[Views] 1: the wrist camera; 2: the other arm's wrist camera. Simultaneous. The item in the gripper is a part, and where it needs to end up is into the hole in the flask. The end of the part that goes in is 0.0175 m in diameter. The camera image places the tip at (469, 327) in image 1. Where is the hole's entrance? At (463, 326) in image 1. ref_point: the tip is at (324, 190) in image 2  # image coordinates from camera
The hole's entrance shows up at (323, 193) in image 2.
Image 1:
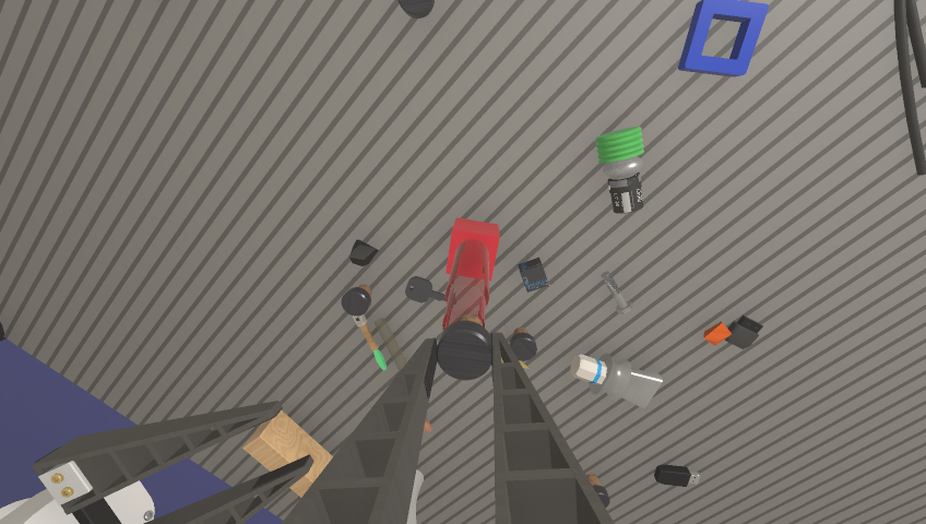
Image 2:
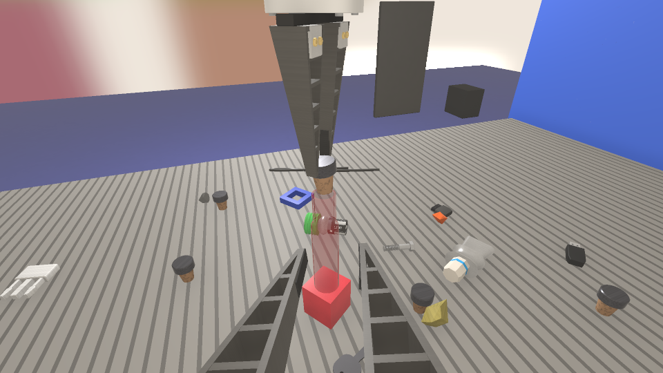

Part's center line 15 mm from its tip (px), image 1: (466, 341)
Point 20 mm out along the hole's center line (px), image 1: (460, 347)
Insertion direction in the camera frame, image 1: [0.06, -0.34, 0.94]
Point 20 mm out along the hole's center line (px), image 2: (323, 173)
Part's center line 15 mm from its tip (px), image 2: (323, 175)
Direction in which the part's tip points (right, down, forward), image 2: [0.10, 0.86, 0.50]
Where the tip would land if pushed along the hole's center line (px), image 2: (325, 192)
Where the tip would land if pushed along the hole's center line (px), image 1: (469, 325)

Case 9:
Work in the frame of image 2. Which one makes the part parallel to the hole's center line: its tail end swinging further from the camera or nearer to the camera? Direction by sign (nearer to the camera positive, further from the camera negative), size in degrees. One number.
0

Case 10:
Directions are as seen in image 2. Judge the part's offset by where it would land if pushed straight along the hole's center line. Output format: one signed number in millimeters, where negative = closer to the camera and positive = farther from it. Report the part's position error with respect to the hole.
2.8

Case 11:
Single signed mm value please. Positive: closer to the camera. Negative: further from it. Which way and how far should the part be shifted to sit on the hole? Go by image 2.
2.8
